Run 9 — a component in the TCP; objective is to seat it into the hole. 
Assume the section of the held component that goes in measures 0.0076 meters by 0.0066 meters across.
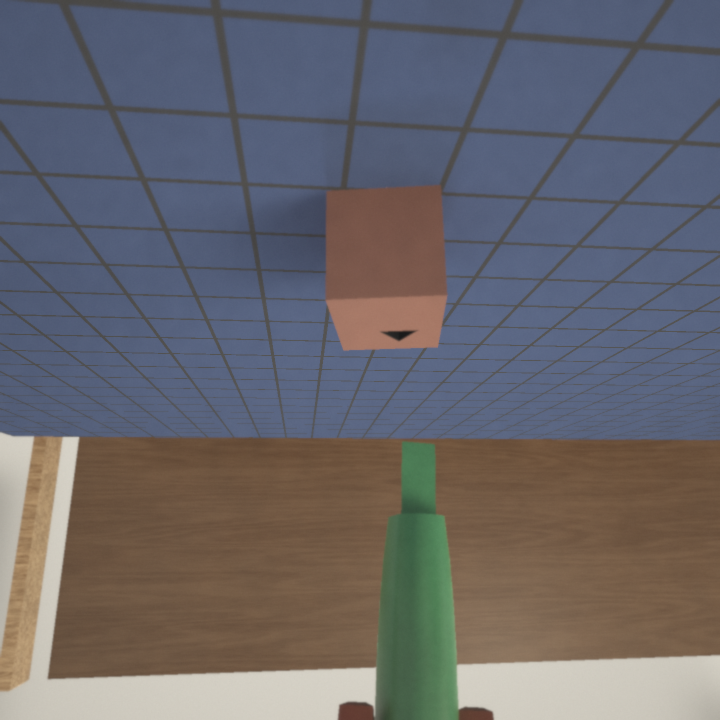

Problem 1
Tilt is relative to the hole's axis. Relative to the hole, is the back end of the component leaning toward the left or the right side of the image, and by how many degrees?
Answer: Toward the left side, 2 degrees
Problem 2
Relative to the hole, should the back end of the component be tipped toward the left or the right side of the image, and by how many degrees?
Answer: Toward the right side, 2 degrees
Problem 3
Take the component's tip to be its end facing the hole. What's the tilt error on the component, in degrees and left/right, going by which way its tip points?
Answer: 2° right
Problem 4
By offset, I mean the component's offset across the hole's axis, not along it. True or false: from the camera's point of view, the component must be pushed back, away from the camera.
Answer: True
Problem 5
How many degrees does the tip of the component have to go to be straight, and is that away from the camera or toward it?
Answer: 4°, toward the camera
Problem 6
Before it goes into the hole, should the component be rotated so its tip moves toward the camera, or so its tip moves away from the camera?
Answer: It should be rotated so its tip moves toward the camera.
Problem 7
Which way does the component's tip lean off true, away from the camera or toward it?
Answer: Away
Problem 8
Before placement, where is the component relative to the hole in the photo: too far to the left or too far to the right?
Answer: It's too far to the right.
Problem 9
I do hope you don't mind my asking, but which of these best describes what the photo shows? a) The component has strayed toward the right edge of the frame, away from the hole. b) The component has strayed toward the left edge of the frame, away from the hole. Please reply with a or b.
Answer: a
